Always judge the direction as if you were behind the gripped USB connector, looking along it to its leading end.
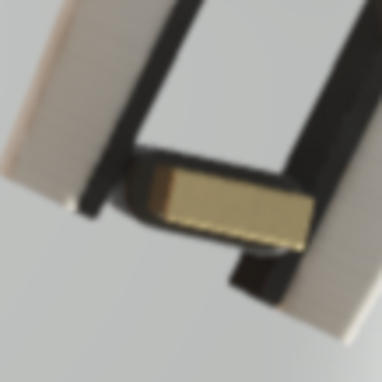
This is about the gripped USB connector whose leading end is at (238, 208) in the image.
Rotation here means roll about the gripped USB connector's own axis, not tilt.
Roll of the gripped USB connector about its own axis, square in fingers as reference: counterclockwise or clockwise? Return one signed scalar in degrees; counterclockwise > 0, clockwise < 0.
-14
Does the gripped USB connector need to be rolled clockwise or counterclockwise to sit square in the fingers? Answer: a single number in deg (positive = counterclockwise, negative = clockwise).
+14
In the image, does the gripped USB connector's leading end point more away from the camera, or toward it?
toward
